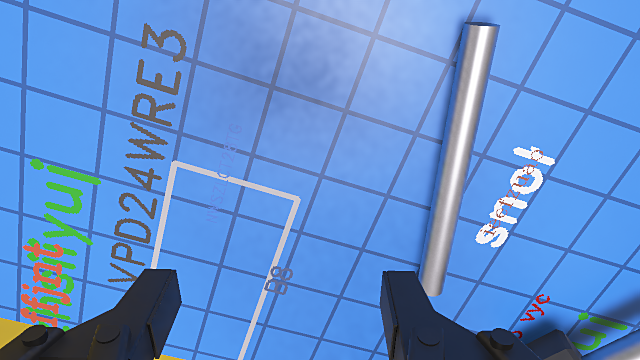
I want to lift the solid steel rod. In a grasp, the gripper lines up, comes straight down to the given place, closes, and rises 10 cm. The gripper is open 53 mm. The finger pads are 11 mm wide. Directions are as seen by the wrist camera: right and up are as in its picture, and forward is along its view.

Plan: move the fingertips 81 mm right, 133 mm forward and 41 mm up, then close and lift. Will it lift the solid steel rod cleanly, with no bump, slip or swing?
Yes.
